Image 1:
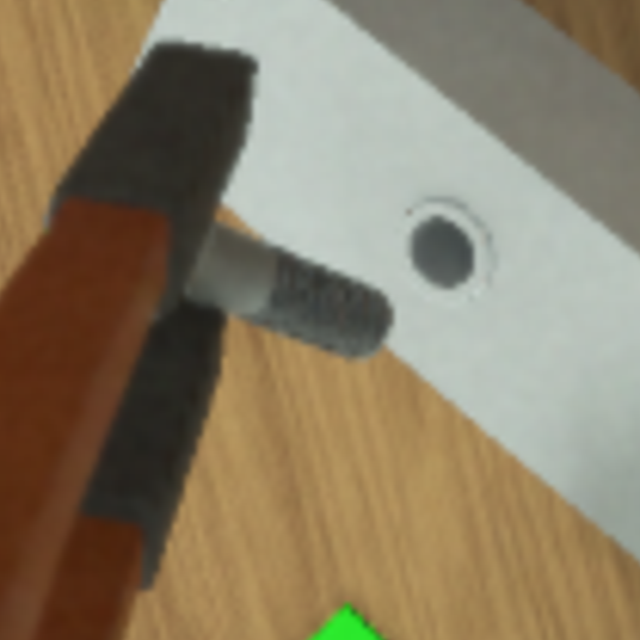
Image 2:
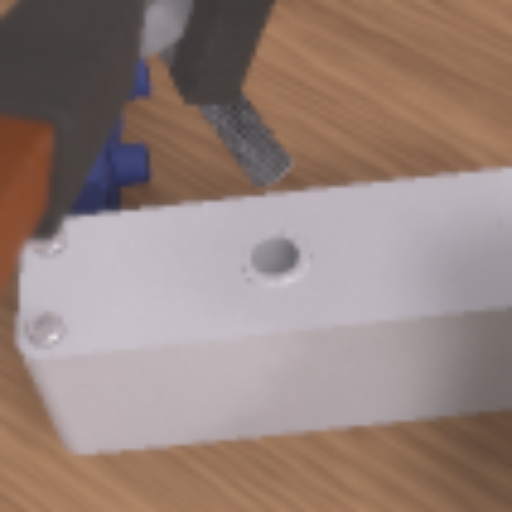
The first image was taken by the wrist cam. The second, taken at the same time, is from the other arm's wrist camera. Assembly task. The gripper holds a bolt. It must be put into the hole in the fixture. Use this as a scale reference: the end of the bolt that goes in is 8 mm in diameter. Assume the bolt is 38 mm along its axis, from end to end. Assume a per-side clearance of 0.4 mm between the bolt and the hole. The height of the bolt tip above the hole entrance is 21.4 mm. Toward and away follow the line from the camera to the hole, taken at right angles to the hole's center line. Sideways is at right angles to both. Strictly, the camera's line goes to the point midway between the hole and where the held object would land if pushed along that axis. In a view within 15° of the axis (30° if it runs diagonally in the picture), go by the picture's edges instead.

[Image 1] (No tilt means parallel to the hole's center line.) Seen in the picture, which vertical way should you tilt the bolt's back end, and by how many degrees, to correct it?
Down, 32°
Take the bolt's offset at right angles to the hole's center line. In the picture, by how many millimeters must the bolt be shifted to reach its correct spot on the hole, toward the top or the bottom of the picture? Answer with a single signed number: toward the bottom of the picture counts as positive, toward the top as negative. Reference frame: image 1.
-2.0 mm
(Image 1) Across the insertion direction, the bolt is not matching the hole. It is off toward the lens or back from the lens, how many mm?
Toward the lens, 2.0 mm.
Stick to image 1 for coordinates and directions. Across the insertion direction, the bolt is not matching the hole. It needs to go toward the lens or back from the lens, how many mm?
Back from the lens, 2.0 mm.
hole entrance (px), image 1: (441, 252)
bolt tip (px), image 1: (364, 324)
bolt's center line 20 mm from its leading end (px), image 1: (234, 273)
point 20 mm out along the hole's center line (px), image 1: (347, 311)
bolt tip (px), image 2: (273, 173)
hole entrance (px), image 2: (274, 256)
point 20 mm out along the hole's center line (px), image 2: (259, 185)
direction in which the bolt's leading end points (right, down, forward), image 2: [0.51, 0.73, 0.45]
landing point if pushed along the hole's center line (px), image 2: (289, 249)
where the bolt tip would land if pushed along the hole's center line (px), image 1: (463, 259)
